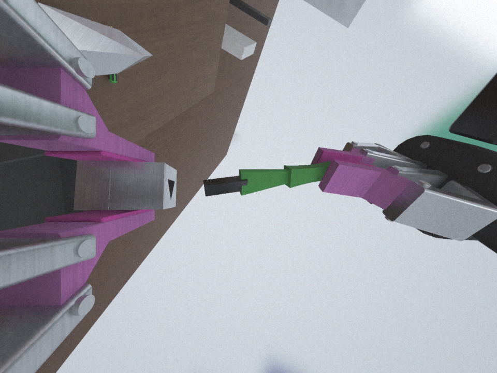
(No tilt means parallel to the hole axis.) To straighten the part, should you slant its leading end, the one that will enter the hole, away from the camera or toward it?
away
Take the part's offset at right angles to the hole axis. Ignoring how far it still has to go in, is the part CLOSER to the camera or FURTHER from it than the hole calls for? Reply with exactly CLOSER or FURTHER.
FURTHER
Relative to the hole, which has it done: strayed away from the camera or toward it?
away
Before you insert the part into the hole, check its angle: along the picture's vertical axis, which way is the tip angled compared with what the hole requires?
Down
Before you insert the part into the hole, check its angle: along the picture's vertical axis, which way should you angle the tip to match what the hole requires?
Up
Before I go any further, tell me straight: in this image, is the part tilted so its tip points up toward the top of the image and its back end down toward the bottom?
No
